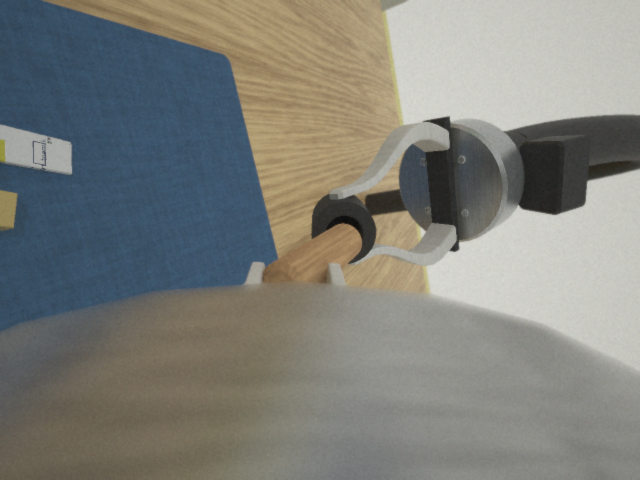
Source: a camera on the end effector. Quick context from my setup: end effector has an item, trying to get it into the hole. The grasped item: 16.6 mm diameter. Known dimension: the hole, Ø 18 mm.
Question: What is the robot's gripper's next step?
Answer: Swing the item's rear end 23.5° to the right and 8.3° away from the viewer, pivoting on its leading end. Then slide it straight in.
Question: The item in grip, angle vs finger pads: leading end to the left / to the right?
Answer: right
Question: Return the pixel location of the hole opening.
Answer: (343, 234)
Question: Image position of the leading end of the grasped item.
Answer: (345, 240)
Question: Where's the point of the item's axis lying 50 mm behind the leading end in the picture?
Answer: (294, 278)
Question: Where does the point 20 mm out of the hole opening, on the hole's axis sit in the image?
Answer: (347, 246)
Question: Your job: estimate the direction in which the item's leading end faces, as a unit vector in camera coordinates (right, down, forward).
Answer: [0.41, -0.25, 0.88]
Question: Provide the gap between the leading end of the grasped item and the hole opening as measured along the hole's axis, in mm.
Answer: 10.6 mm
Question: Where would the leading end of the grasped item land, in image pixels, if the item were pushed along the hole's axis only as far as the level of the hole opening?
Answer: (344, 233)
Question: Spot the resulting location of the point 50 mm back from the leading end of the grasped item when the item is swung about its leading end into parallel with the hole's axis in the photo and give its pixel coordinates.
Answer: (358, 286)
